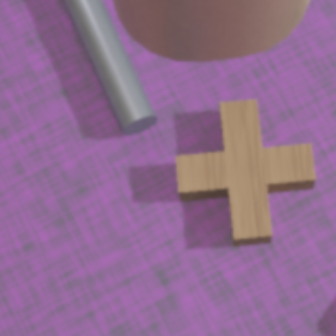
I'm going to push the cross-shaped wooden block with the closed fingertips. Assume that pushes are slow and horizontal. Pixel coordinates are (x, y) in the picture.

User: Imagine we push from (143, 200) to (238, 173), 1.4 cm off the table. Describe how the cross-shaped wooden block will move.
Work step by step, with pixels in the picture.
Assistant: In the picture, it goes mostly right.
The center of mass is at (245, 172).
The push's line passes through the center of mass.
Pushing right, through the center of mass, slides it with almost no turn.
Answer: It slides along with almost no turn.
